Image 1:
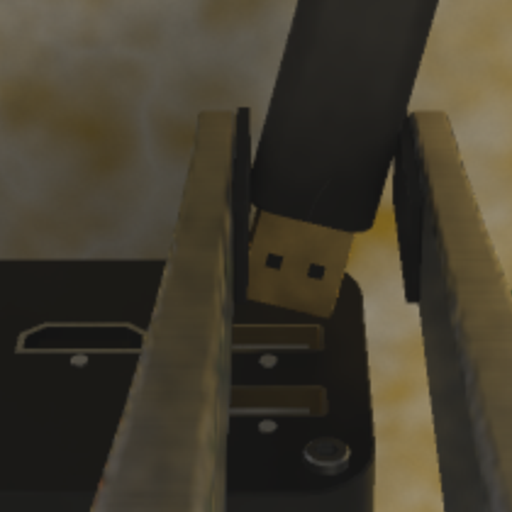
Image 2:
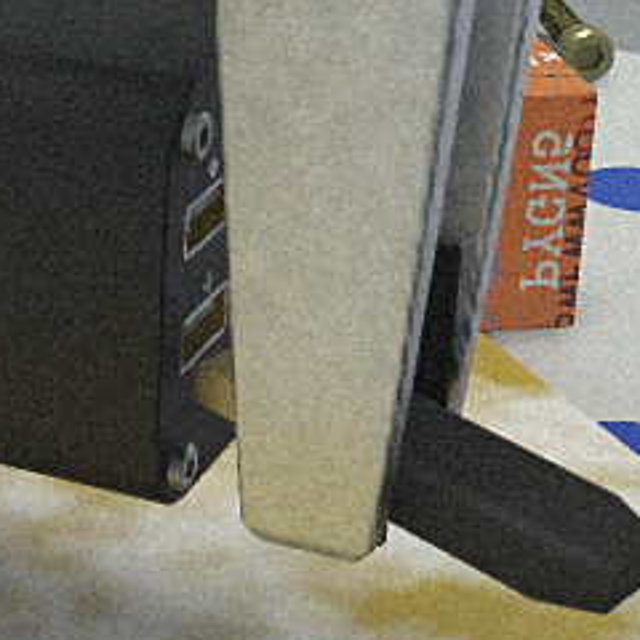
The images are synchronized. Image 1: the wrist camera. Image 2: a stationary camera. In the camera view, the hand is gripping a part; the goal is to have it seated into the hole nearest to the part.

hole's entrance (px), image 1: (268, 338)
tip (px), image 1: (282, 301)
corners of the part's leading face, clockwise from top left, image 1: (235, 283), (329, 305), (330, 320), (235, 297)
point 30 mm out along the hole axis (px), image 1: (268, 115)
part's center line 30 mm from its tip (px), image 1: (347, 73)
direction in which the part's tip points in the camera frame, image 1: [-0.26, 0.94, 0.22]
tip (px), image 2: (226, 363)
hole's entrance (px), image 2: (203, 326)
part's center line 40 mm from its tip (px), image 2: (560, 539)
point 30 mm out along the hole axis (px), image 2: (482, 384)
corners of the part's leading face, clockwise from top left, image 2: (196, 362), (263, 328), (255, 364), (189, 399)
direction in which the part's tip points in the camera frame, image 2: [-0.71, -0.38, 0.59]
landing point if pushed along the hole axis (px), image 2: (196, 357)
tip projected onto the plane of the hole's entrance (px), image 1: (282, 325)

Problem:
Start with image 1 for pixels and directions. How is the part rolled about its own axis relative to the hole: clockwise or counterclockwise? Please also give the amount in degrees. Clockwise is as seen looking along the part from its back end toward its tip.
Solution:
0 deg

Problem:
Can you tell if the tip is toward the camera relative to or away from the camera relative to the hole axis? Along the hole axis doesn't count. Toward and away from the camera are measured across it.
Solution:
away

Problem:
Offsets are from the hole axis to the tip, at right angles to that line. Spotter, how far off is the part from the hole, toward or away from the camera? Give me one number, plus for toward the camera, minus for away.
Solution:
-2.9 mm

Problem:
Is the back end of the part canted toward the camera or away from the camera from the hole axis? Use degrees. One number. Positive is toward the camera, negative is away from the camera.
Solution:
-9

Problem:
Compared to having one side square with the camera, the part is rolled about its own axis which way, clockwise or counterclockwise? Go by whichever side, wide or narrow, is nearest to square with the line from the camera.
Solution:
counterclockwise

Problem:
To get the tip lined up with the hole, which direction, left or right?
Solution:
left

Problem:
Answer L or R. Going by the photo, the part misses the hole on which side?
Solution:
R

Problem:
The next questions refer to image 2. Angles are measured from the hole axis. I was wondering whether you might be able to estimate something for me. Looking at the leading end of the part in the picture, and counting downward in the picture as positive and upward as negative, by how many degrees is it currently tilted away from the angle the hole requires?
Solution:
-14°

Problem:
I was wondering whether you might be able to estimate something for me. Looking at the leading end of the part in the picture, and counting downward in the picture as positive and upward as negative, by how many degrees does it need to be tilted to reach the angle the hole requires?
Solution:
+14°
